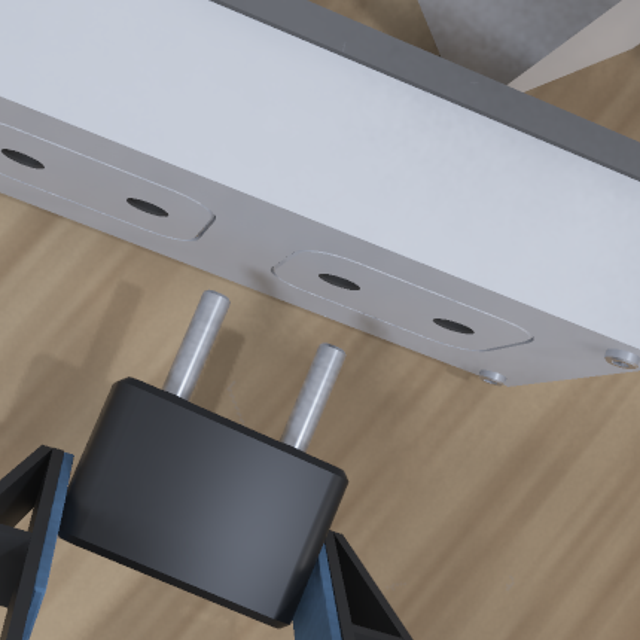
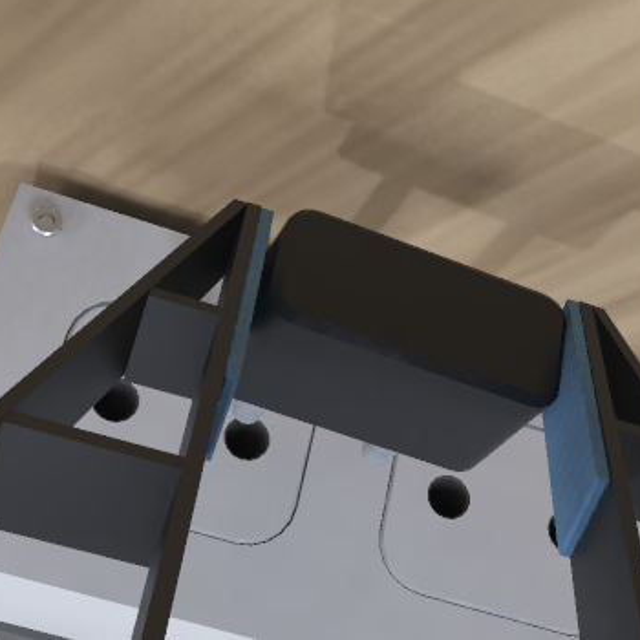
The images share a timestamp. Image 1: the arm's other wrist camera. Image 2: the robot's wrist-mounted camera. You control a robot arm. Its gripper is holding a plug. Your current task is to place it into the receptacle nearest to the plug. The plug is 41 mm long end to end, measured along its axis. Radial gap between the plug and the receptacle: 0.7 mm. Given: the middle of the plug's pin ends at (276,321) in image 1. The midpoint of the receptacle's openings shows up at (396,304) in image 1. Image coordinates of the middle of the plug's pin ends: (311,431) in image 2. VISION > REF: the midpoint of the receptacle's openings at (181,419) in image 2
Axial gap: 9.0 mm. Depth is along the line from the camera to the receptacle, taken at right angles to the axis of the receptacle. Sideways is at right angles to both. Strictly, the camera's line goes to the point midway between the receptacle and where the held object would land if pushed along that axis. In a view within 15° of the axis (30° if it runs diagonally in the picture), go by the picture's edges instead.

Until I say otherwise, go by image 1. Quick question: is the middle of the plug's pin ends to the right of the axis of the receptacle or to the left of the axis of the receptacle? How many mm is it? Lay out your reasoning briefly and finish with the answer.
Leading end at (276,321), receptacle at (396,304)
Gap along the axis ≈ 9.0 mm
Pushed straight in, it lands at (296,264)
Its miss has a component of 108.1 px left
Scale that way ≈ 6.7 px/mm
Offset = 108.1 / 6.7 = 16.1 mm
Final answer: Left, 16.1 mm
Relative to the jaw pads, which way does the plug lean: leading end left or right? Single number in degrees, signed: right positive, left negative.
6
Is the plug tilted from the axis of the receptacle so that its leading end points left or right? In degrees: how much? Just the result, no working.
Right, 4°
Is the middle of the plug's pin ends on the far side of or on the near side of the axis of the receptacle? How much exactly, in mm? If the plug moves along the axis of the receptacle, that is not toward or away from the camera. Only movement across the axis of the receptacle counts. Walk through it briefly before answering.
Image 1: leading end at (276,321), receptacle at (396,304)
Image 2: leading end at (311,431), receptacle at (181,419)
Let g be the gap along the axis, d the offset away from image 1's camera, and s the offset to the right in image 1
s ≈ -16.1 mm
In image 1 it looks 7.7 mm out along the axis: 0.98 g + 0.22 d + 0.01 s = 7.7
In image 2 it looks 6.1 mm out along the axis: 0.41 g + 0.84 d - 0.36 s = 6.1
Solving: g = 8.9 mm, d = -4.0 mm
Final answer: Near side, 4.0 mm
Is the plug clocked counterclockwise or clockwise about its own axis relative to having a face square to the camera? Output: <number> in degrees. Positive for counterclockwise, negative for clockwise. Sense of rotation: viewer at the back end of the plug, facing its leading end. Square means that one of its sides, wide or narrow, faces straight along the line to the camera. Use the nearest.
-9
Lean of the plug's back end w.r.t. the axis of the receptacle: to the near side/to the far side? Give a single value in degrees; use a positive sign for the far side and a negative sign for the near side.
0
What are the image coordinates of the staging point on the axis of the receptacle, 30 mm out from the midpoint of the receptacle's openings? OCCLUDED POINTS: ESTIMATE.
(333,492)
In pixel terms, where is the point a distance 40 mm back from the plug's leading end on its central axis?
(169,573)
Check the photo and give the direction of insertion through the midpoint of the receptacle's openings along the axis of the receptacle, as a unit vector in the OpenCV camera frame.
[0.33, -0.94, 0.09]
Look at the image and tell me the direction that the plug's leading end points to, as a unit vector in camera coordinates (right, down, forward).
[0.39, -0.92, 0.10]
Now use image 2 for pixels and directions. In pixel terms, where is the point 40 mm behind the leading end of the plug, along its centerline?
(424,307)
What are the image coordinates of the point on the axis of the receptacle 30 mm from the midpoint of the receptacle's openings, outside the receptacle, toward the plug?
(229,327)
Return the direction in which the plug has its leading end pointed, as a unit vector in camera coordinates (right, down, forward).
[-0.41, 0.51, 0.76]
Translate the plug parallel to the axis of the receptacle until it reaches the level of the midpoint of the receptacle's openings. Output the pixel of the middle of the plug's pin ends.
(294,454)
